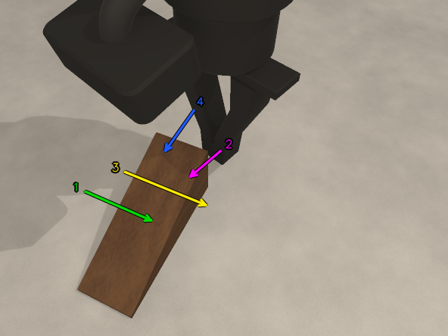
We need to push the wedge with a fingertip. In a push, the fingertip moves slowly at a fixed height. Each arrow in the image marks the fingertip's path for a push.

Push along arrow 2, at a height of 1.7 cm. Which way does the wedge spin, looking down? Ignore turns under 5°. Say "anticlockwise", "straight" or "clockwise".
straight
